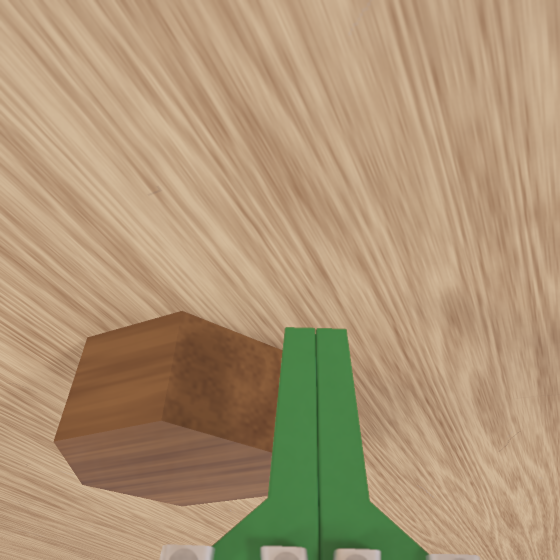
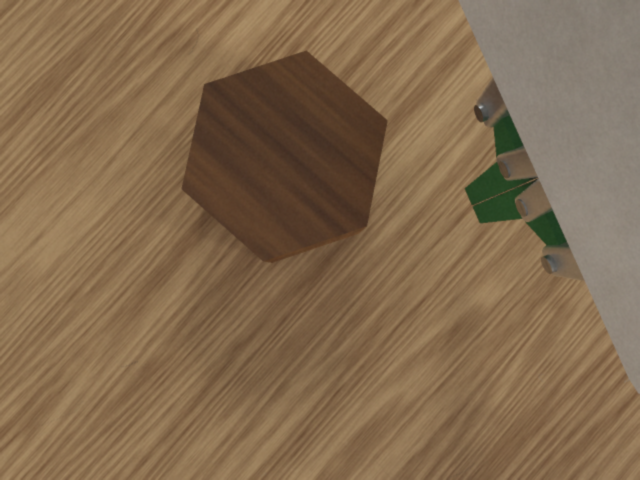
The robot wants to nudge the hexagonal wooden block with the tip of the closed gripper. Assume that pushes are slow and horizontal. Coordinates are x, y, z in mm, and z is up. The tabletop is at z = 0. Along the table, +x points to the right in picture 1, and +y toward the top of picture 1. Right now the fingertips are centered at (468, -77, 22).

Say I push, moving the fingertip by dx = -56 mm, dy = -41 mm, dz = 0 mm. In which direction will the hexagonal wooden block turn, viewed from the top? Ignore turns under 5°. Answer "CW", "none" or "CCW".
CCW

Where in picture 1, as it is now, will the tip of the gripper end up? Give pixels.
(103, 416)

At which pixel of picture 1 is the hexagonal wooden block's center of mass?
(181, 418)
